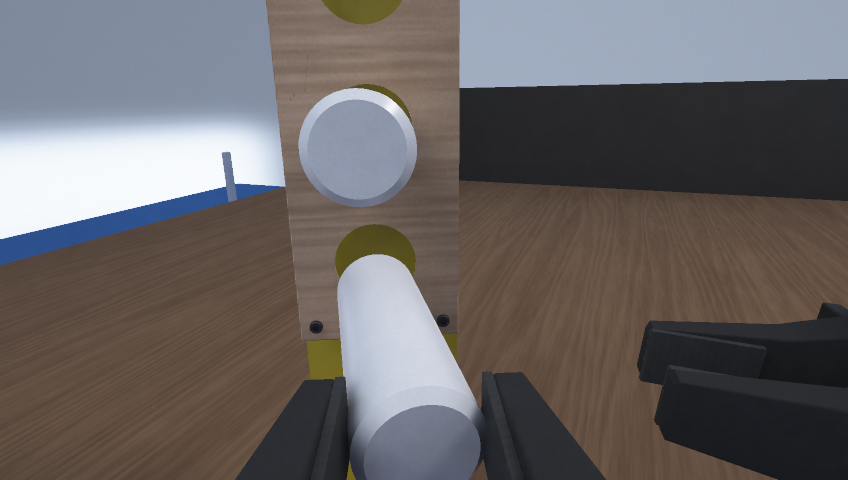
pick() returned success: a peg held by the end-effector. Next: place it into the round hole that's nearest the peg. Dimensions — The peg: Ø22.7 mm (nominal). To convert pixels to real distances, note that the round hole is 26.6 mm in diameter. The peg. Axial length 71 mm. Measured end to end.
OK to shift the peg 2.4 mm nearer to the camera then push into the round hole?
Not yet. Tilt the peg's rear end 7.3° to the left, pivoting on its leading end. Then make that move, and push it straight in.
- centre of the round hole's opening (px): [375, 263]
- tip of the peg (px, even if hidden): [375, 288]
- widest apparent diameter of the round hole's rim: 81 px
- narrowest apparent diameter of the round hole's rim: 76 px
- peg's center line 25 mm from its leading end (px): [386, 325]
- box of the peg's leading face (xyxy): [344, 258, 406, 317]
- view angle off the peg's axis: 22.6°
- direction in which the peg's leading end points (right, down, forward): [-0.20, -0.27, 0.94]
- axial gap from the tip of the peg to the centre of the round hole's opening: 15.3 mm
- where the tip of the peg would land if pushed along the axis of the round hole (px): [376, 270]
